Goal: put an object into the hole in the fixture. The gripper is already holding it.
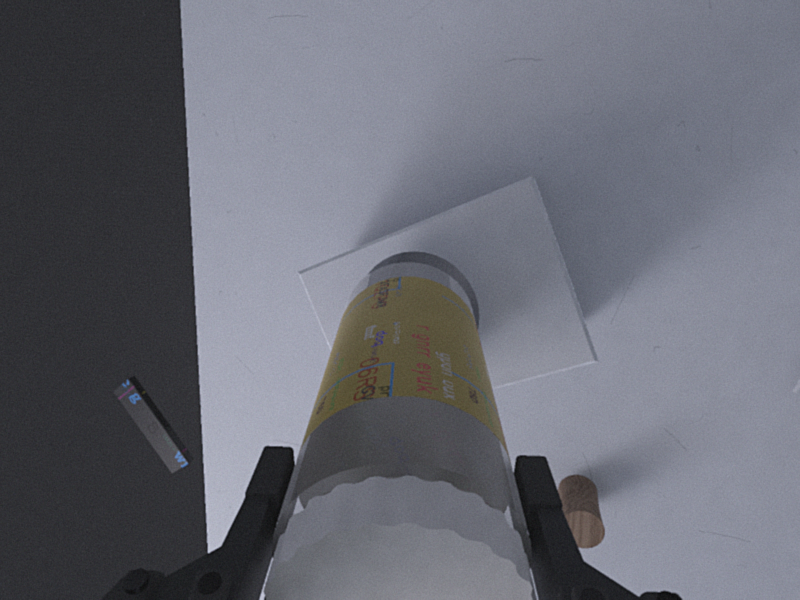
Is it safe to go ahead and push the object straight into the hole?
No. Tilt the object's rear end 14° to the left and 12° toward the top of the picture, pivoting on its leading end. Then slide it straight in.

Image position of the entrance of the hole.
[415, 314]

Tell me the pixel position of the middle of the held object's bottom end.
[408, 321]

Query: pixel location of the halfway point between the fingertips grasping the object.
[403, 476]

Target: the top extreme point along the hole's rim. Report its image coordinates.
[416, 251]

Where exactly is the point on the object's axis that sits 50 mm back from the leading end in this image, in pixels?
[406, 379]

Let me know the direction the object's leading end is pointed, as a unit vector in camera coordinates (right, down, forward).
[0.03, -0.41, 0.91]

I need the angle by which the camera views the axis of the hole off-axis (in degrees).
20°

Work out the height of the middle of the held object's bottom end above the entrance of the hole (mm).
12 mm

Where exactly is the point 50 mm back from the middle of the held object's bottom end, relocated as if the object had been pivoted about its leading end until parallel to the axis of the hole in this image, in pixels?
[375, 354]

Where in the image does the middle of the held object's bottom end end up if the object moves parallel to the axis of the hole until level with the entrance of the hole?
[414, 315]
